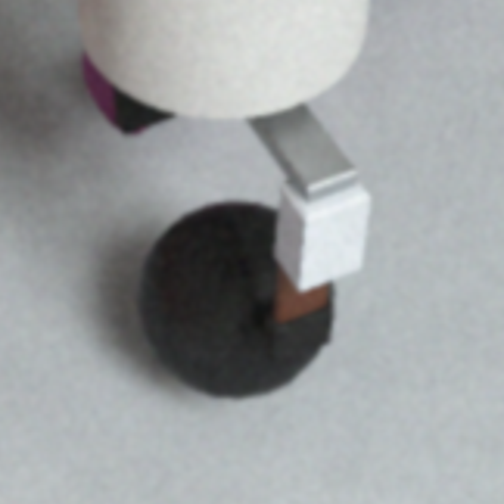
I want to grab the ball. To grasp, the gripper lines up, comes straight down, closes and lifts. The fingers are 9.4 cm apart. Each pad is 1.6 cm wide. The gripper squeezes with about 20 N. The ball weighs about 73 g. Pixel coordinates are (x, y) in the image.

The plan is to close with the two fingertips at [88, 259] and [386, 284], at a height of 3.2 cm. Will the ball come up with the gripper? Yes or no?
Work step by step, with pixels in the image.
Way in: clear.
The fingers overlap it by 2.9 cm from their tips.
Width at the pads: 6.0 cm
Once gripped, the pads press on it about 10° from head-on.
Weight: about 73 g
Center of mass: [235, 300], 1.0 cm horizontally from the middle of where it's gripped
The pads can hold that.
Answer: Yes
